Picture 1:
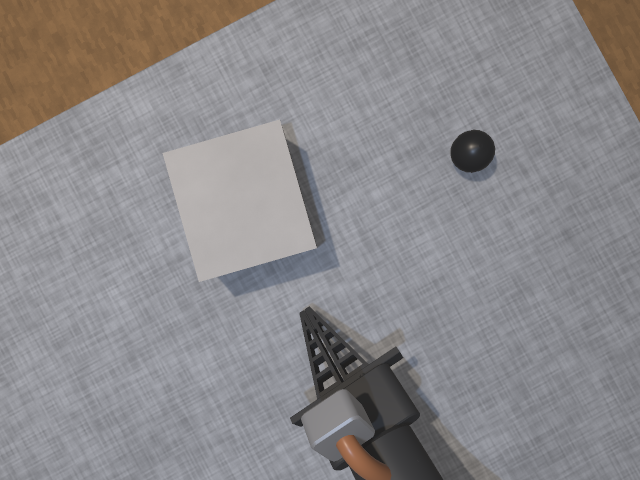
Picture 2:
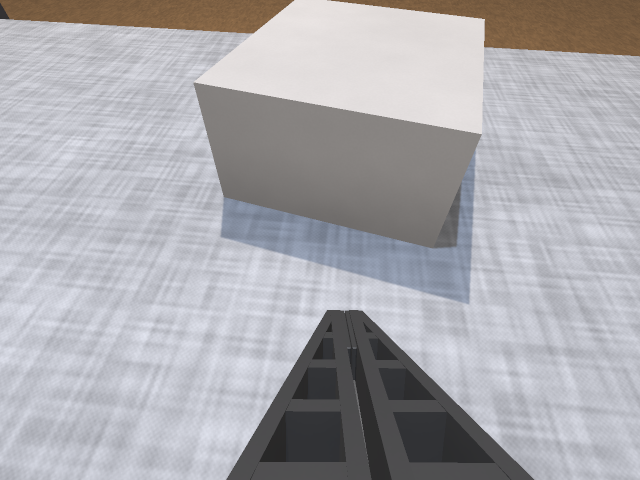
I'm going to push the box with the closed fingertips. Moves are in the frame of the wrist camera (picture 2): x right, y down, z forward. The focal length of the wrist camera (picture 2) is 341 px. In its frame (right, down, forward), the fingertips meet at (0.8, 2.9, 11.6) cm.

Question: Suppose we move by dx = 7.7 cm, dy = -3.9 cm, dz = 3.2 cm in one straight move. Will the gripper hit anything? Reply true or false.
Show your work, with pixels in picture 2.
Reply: Path of the gripper's tip: (344, 323) to (516, 216)
Height above the table: 1.6 cm to 1.8 cm
Nothing is in the way.
Answer: false

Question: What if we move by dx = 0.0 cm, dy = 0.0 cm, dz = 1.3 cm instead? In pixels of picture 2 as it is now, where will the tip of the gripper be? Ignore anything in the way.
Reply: (341, 315)

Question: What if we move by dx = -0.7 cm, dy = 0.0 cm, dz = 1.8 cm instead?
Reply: (322, 312)

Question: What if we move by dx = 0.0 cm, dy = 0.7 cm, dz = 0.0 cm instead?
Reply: (344, 344)
